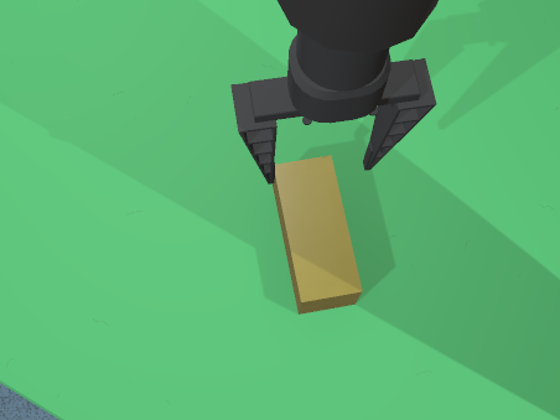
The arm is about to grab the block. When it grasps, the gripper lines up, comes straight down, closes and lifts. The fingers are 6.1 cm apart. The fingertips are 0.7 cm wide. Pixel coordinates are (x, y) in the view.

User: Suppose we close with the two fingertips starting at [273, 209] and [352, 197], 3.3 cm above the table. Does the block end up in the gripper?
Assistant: Yes
